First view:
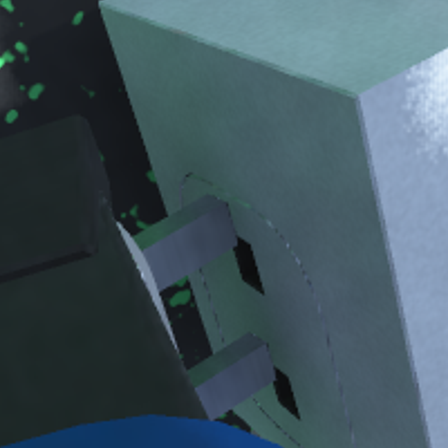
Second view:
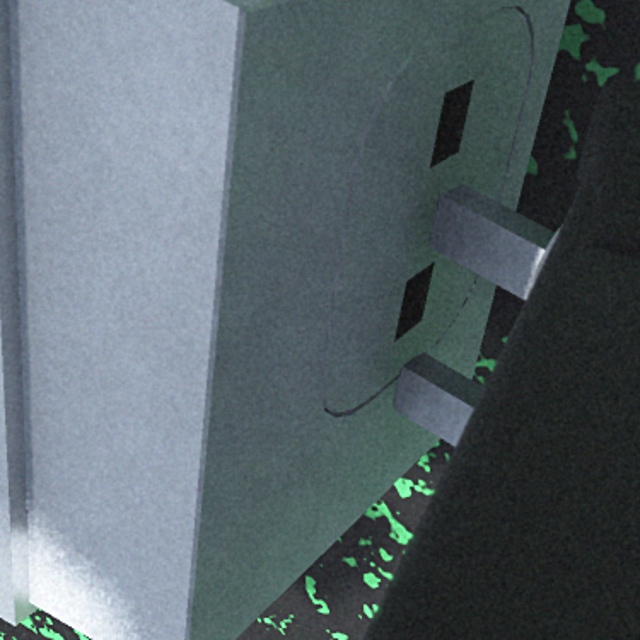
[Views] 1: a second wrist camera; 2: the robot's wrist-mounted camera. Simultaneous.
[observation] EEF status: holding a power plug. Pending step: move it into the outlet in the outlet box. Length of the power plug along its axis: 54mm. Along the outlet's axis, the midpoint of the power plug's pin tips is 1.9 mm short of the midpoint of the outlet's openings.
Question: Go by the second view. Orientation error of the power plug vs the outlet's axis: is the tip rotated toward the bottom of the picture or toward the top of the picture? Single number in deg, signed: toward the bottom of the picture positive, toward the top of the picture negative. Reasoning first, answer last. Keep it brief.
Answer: Tip at (422, 300)
10 mm back along its center line: (497, 343)
If it were straight, that would be at (502, 339)
The difference has a component of 4.9 px toward the bottom of the picture
At about 9.31 px/mm, that's 4.9 / 9.31 = 0.5 mm
Its back end leans asin(0.5 / 10) = 3° that way, so its tip points toward the top of the picture
Final answer: -3

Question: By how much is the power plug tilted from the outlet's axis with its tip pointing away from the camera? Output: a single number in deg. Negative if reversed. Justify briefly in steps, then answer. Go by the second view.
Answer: Tip at (422, 300)
10 mm back along its center line: (497, 343)
If it were straight, that would be at (502, 339)
The difference has a component of 1.9 px nearer to the camera
At about 2.61 px/mm, that's 1.9 / 2.61 = 0.7 mm
Its back end leans asin(0.7 / 10) = 4° that way, so its tip points further from the camera
Final answer: 4

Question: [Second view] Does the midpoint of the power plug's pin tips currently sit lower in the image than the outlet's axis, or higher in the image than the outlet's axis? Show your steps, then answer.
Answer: Tip at (422, 300), outlet at (432, 217)
Gap along the axis ≈ 1.9 mm
Pushed straight in, it lands at (408, 292)
Its miss has a component of 78.5 px toward the bottom of the picture
Scale that way ≈ 9.26 px/mm
Offset = 78.5 / 9.26 = 8.5 mm
Final answer: lower

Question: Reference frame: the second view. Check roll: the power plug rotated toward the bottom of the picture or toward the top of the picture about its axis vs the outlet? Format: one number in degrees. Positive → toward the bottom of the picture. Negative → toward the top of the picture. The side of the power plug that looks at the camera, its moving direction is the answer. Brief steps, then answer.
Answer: Across its tip, its midline runs from (400, 399) to (448, 186)
Matched to the outlet, that would run from (400, 399) to (447, 187)
So it's rolled about 0°
Final answer: 0

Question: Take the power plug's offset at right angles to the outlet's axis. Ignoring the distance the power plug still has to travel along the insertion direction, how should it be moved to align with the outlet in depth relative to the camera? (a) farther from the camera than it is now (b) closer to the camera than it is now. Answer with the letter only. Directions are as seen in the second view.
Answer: b

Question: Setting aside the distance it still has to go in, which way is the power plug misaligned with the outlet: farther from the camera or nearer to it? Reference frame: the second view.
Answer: Farther
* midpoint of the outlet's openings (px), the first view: (265, 329)
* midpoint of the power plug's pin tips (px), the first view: (246, 288)
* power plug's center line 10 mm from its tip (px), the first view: (184, 326)
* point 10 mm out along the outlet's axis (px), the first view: (203, 363)
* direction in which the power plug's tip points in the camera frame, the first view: [0.83, -0.49, 0.27]
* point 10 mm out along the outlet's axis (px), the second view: (514, 256)
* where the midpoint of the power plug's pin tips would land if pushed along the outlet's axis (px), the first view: (258, 281)

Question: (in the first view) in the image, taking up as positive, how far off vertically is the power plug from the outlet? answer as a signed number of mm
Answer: +6.0 mm
